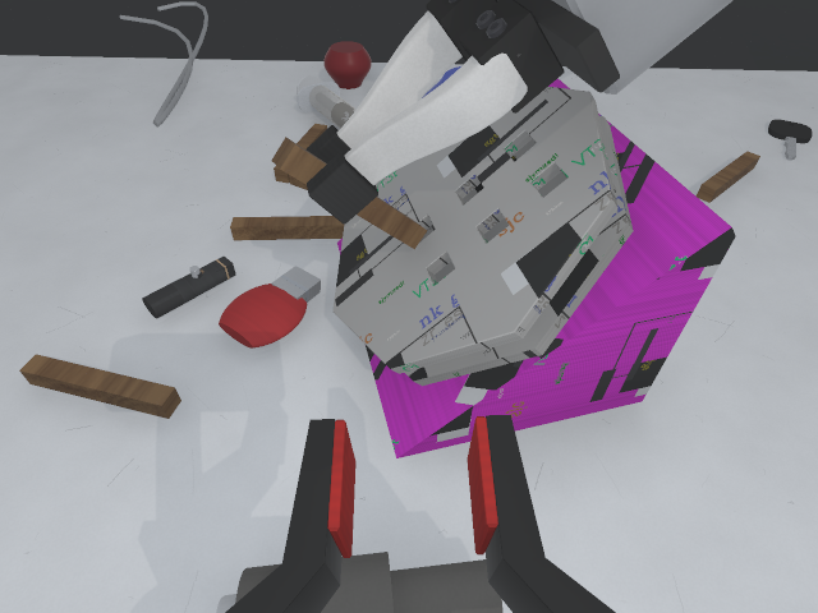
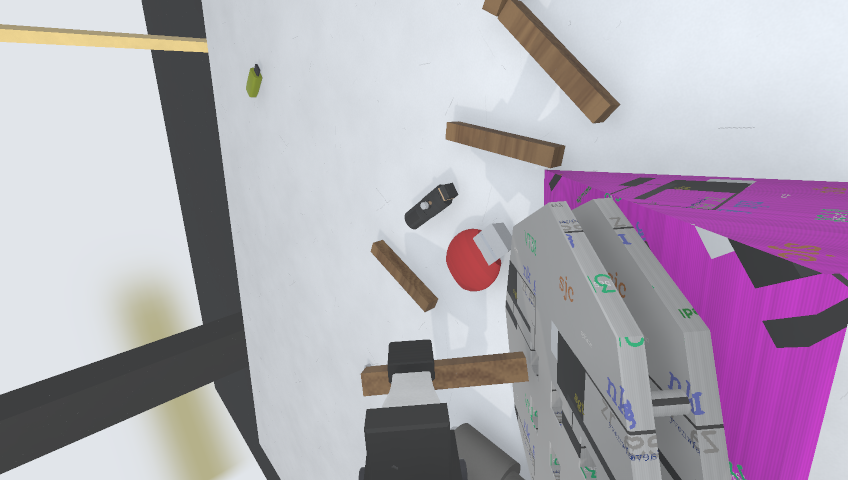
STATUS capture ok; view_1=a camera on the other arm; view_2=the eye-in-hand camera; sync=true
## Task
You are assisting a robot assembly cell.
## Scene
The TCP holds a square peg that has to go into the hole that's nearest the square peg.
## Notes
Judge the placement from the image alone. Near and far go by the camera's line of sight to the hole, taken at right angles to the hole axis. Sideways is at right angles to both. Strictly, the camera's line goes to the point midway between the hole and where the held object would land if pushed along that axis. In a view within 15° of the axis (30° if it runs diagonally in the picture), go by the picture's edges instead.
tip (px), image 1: x=415, y=235
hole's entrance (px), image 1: x=421, y=229
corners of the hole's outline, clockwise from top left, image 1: x=409, y=230, x=427, y=214, x=435, y=229, x=415, y=245
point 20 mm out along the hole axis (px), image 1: x=389, y=202
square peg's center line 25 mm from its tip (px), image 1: x=370, y=207
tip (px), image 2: x=525, y=365
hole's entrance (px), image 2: x=534, y=361
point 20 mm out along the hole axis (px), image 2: x=481, y=365
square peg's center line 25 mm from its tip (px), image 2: x=461, y=372
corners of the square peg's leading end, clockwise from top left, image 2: x=522, y=351, x=525, y=357, x=528, y=381, x=525, y=373
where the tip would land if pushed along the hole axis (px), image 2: x=532, y=365
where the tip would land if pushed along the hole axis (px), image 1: x=419, y=238
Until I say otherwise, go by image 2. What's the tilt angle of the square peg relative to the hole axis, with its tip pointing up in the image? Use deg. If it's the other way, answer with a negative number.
1
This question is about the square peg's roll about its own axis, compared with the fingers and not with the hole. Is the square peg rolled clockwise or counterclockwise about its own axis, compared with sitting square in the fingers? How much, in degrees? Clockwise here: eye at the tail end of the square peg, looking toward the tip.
17° counterclockwise
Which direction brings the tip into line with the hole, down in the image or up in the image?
up
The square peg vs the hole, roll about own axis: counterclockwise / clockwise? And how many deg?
17° counterclockwise
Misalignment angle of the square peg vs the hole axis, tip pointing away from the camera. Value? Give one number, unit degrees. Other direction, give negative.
-6
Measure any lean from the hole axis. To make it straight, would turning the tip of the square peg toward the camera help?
No
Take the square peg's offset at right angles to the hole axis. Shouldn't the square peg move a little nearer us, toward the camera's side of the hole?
Yes
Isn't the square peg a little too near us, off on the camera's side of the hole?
No
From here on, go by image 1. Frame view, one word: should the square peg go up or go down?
up
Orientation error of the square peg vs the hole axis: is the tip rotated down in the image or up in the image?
up
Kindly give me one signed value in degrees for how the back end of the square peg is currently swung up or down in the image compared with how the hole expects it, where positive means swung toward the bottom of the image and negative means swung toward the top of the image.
+6°
